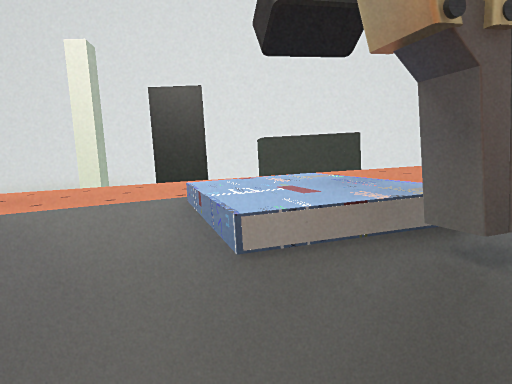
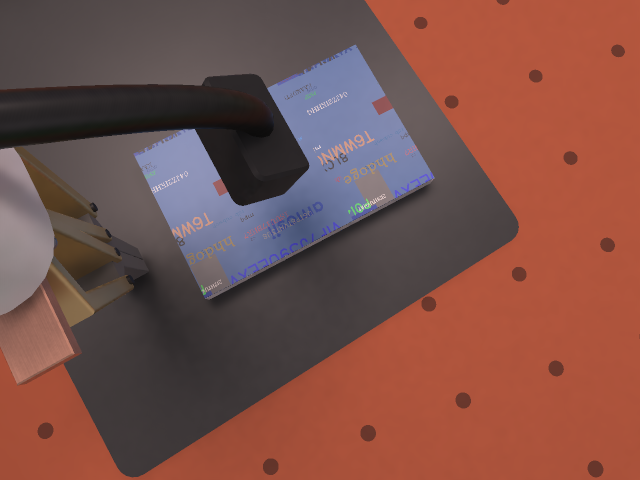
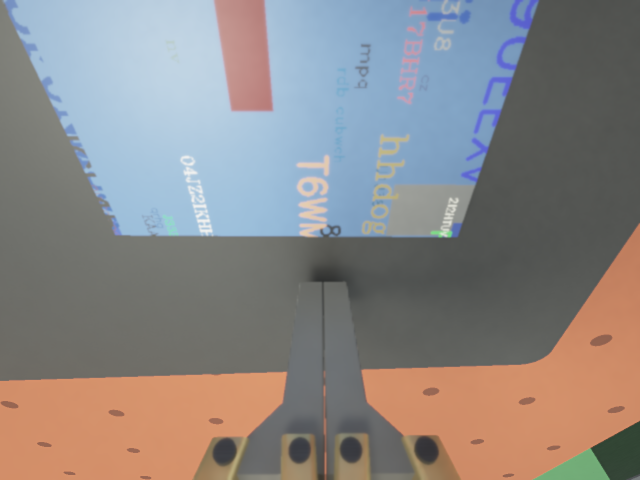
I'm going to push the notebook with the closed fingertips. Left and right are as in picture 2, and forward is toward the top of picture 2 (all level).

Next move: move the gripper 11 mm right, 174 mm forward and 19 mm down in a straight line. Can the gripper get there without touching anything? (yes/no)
no
